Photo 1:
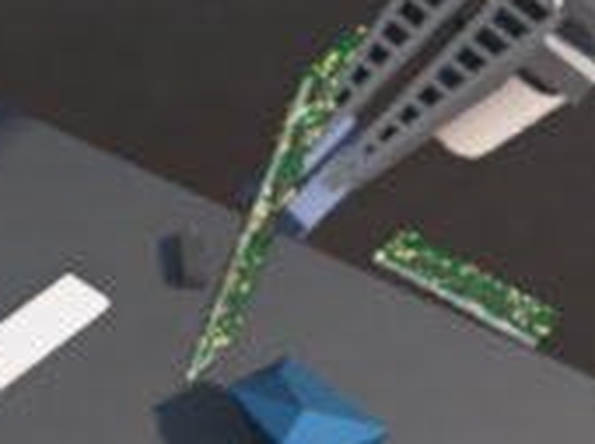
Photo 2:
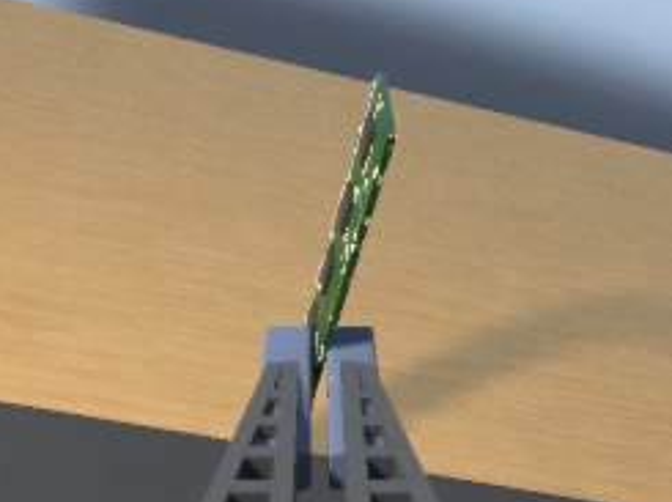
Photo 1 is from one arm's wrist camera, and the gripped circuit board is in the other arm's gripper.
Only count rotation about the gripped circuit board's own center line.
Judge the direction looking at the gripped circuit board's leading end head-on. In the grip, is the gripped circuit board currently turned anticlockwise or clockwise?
Anticlockwise
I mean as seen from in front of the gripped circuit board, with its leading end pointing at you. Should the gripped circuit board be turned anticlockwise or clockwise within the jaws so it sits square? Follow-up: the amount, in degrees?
14° clockwise
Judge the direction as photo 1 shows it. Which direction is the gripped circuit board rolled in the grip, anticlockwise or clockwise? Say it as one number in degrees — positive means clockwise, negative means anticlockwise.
-14
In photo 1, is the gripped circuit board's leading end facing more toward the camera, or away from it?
Toward
